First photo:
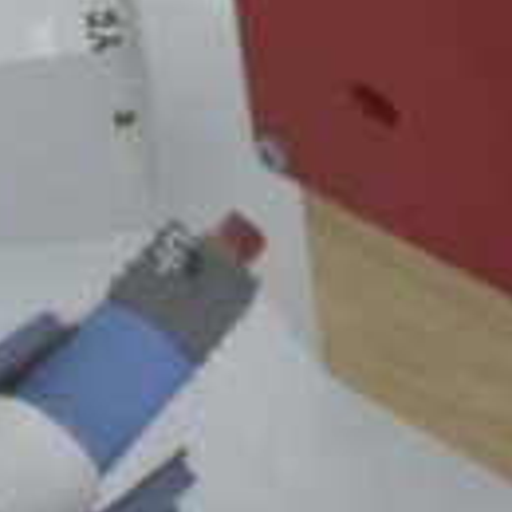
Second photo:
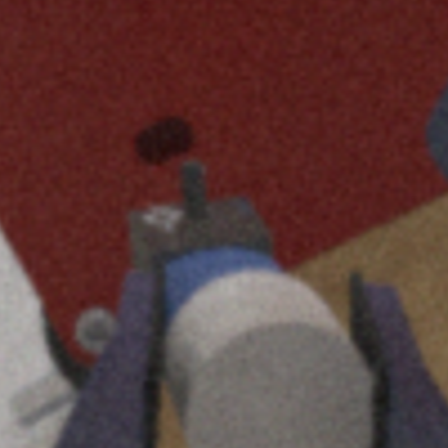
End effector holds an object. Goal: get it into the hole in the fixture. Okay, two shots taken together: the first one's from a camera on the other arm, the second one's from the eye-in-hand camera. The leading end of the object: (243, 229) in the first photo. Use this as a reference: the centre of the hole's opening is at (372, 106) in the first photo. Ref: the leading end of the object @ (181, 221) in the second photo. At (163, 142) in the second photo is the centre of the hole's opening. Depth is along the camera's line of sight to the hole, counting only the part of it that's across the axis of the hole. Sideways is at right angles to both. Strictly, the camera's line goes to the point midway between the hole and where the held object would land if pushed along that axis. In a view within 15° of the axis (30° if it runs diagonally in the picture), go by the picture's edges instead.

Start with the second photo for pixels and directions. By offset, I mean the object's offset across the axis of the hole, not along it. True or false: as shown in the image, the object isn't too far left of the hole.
True

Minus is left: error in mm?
2 mm

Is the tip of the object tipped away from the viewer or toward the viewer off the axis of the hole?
Away

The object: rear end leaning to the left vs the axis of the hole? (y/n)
No

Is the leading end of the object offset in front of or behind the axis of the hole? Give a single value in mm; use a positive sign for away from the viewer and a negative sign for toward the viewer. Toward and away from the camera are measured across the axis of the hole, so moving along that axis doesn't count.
0

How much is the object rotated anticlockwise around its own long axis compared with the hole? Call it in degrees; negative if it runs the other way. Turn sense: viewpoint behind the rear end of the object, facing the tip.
-22

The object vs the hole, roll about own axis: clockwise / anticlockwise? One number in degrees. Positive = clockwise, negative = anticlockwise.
22
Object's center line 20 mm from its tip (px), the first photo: (151, 331)
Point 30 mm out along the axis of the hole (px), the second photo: (167, 228)
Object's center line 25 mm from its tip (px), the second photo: (220, 296)
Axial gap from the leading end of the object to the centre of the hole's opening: 27 mm
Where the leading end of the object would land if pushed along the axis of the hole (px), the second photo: (176, 143)
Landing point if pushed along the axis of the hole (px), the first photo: (380, 114)

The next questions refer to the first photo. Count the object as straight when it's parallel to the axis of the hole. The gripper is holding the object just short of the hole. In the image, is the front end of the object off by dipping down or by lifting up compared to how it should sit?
up

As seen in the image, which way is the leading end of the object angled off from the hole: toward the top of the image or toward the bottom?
top
